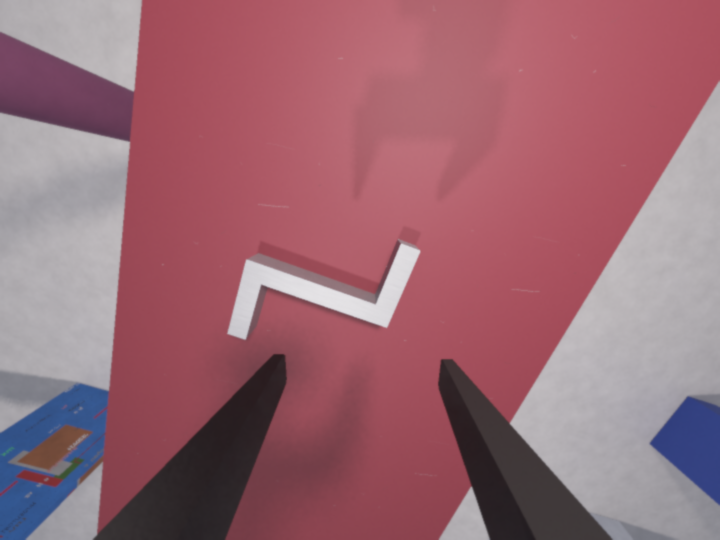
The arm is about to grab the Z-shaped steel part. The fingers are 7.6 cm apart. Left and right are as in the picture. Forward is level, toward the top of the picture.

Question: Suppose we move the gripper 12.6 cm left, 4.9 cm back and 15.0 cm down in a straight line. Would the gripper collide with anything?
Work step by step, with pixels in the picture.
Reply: Path of the gripper's tip: [362, 369] to [249, 320]
Height above the table: 18.1 cm to 3.2 cm
Nothing is in the way.
Answer: No.
